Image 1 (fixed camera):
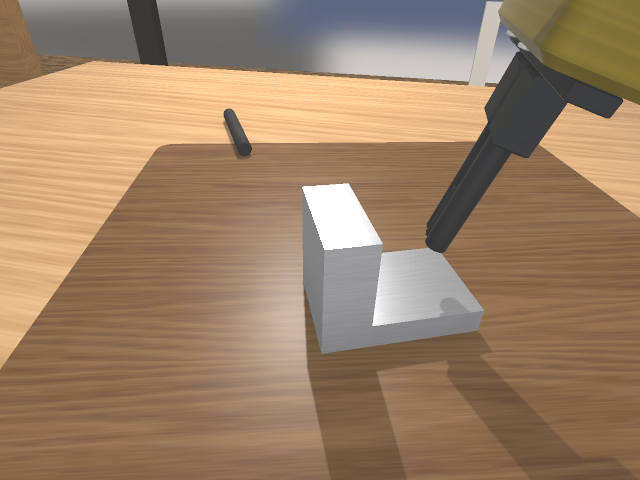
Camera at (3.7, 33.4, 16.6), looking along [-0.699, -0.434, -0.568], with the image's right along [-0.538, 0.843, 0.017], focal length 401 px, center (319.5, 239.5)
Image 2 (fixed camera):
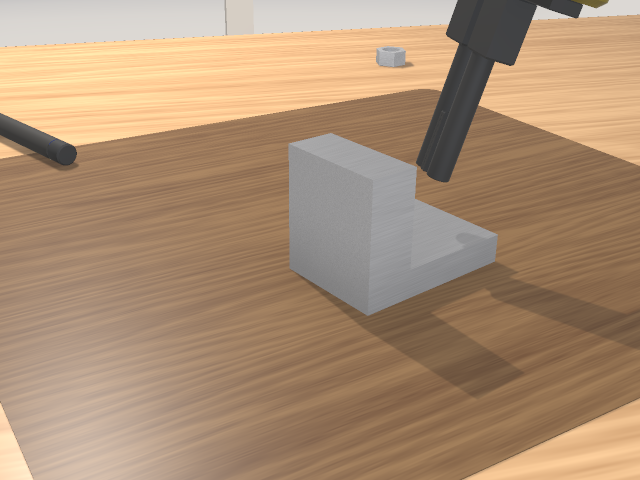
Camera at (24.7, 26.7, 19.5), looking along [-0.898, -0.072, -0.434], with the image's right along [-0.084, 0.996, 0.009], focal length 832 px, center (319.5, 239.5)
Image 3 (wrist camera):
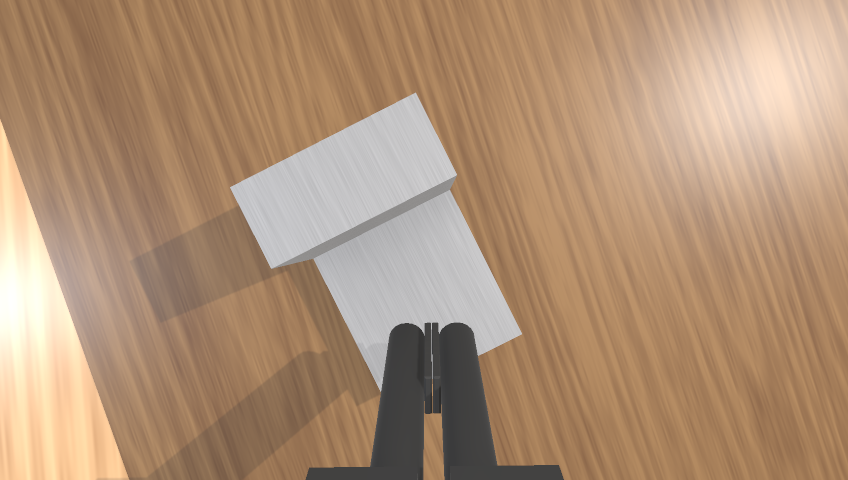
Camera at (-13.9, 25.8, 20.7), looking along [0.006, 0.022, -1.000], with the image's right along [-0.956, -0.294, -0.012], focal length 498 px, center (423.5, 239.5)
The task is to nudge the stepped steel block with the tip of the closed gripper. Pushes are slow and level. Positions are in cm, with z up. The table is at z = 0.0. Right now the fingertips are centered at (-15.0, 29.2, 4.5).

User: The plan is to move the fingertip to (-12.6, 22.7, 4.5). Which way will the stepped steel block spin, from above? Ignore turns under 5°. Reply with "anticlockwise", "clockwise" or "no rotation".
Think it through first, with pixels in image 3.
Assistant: The push goes from (431, 338) to (420, 128).
In image 3, it goes mostly up.
The center of mass is at (382, 230). Projected to the push's height, it's at (376, 230).
The push's line passes right of the center of mass.
Pushing up, right of the center of mass, turns it counterclockwise.
Answer: anticlockwise

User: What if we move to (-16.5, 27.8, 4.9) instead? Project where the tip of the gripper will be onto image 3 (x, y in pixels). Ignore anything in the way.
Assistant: (490, 314)

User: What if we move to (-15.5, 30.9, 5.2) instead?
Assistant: (431, 401)
